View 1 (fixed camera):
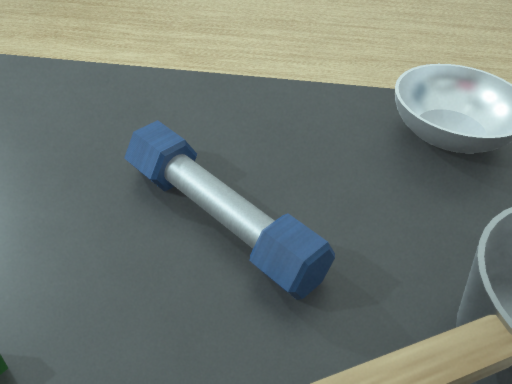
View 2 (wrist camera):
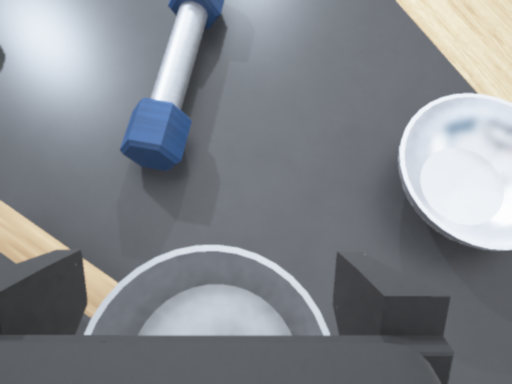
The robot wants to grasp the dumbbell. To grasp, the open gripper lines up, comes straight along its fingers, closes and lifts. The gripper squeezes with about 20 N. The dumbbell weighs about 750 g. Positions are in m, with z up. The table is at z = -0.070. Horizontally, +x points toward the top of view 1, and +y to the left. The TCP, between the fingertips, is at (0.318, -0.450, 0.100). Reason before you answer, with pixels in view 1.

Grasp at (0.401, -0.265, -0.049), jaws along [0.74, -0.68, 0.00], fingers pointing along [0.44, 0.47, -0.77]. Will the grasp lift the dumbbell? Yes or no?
Open fingertips: (188, 224) and (261, 173)
Their height above the table: 0.021 m
Way in: clear.
The fingers overlap it by 0.021 m from their tips.
Width at the pads: 0.023 m
Once gripped, the pads press on it head-on.
Weight: about 750 g
Center of mass: (220, 201)
The pads can hold that.
Answer: Yes
